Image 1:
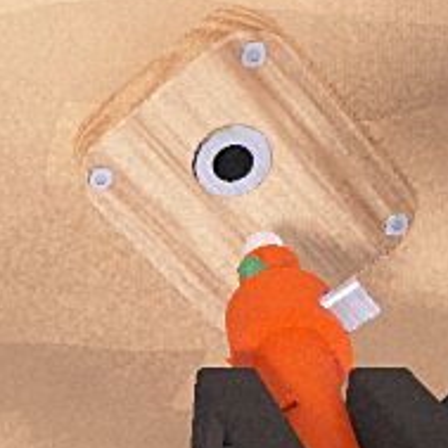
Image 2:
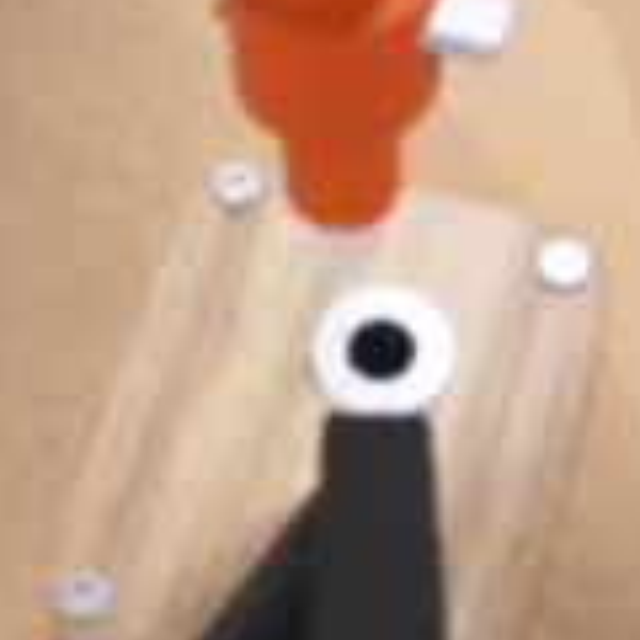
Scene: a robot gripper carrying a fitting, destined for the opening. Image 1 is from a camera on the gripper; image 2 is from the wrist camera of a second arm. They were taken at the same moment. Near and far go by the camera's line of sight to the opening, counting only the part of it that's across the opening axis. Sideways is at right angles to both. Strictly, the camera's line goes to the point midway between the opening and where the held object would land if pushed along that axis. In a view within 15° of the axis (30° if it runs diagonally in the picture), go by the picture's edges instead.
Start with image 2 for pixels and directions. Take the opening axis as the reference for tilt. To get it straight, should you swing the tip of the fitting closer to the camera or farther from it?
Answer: farther
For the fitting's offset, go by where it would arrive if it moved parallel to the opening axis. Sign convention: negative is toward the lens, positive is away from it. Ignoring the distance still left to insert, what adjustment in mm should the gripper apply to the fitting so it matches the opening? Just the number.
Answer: 2
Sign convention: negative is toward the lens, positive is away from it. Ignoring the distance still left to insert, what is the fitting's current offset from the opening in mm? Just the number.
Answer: -2
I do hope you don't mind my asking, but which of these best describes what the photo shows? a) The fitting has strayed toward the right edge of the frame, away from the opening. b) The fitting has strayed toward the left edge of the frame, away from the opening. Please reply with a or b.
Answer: b
